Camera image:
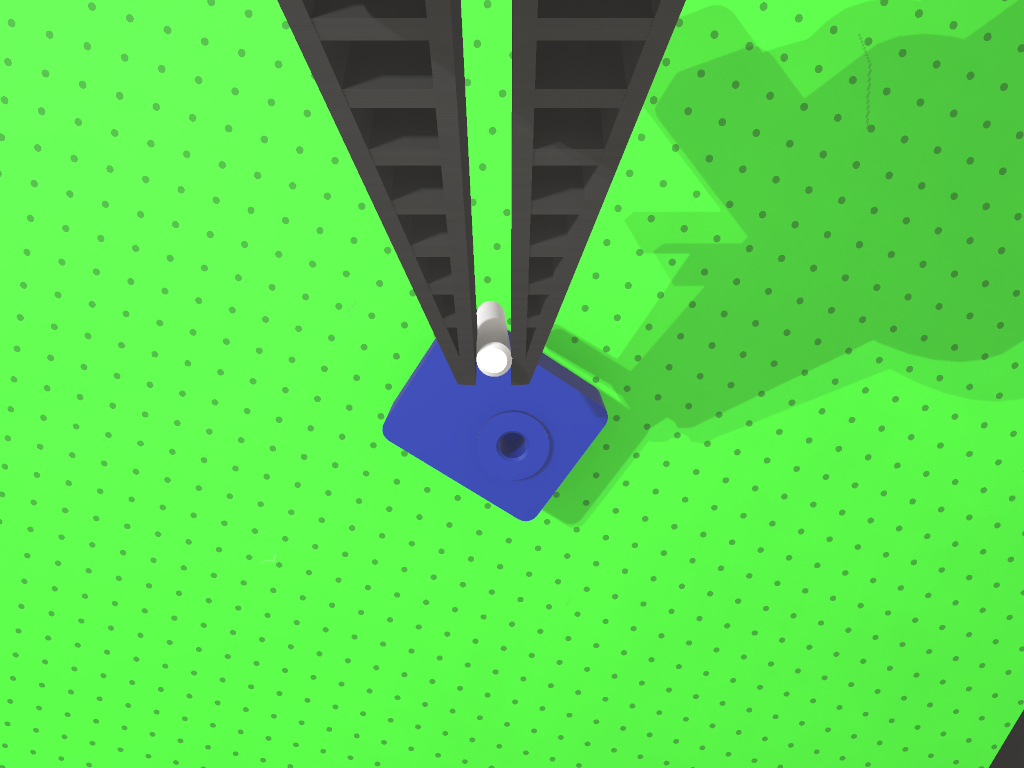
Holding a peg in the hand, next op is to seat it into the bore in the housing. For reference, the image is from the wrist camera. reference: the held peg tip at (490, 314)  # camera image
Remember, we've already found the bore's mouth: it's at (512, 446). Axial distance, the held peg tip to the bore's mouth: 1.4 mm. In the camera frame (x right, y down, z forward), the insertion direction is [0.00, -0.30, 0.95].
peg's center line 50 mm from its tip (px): (494, 355)
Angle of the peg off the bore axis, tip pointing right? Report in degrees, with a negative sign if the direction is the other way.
-2.3
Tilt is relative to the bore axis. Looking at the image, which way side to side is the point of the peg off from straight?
Left
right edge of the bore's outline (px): (526, 447)
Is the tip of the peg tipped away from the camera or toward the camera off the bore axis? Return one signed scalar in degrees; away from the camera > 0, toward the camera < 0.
0.3
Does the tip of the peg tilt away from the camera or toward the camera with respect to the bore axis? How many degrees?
away, 0.3°
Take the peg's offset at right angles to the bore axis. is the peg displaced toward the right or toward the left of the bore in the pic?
toward the left
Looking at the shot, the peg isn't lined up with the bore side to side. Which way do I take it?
Right
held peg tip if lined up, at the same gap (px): (512, 448)
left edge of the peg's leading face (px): (480, 313)
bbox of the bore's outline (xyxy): [499, 433, 526, 459]
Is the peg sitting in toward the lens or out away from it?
in
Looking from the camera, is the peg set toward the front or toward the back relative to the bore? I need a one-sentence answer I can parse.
It is set toward the front.
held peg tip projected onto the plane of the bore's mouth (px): (490, 313)
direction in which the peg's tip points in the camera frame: [-0.04, -0.30, 0.95]
